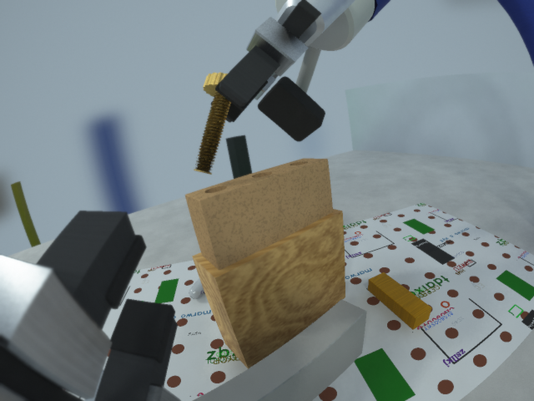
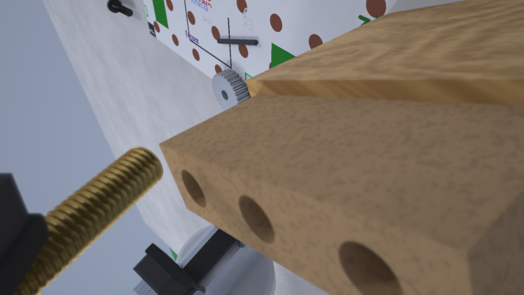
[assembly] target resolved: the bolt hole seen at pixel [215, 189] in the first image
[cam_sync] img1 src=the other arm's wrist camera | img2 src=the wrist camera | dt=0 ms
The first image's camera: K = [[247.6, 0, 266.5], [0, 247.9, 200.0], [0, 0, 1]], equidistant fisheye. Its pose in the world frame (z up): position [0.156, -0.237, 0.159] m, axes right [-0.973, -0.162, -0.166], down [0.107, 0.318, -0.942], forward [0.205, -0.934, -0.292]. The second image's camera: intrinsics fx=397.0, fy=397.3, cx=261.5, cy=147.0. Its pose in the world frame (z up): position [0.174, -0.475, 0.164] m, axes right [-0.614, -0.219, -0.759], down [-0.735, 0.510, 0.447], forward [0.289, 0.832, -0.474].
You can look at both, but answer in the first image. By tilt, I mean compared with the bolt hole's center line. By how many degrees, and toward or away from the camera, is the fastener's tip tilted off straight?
8 degrees, toward the camera.
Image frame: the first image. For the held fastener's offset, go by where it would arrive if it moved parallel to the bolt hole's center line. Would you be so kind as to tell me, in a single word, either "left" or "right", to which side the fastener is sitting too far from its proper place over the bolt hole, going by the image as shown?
left
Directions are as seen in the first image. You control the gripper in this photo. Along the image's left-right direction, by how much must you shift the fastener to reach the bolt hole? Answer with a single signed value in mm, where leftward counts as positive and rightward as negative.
-5.5 mm
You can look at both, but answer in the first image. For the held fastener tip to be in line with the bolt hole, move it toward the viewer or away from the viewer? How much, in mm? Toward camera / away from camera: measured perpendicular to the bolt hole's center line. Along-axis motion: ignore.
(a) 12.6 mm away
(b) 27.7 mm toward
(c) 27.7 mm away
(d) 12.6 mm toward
d
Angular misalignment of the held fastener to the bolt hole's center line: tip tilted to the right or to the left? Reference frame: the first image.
left
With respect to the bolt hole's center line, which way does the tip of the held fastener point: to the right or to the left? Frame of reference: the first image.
left
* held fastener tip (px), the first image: (202, 172)
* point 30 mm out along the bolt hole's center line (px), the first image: (204, 137)
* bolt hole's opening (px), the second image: (193, 188)
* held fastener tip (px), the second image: (146, 163)
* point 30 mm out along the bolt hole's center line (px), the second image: (98, 245)
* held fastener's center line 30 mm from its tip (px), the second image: (61, 236)
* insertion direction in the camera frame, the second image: [0.76, -0.45, 0.47]
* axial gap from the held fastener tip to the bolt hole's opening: 9.5 mm
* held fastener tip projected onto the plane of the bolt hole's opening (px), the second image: (175, 148)
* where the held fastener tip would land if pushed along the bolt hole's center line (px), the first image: (205, 187)
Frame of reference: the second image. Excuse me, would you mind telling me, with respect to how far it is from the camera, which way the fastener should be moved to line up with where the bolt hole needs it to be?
Farther from the camera
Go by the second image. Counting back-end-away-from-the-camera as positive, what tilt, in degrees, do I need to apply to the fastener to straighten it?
25 degrees
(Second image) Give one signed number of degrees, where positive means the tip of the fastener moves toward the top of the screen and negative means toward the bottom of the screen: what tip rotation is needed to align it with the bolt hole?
-12
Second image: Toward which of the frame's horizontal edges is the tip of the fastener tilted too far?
Toward the top edge
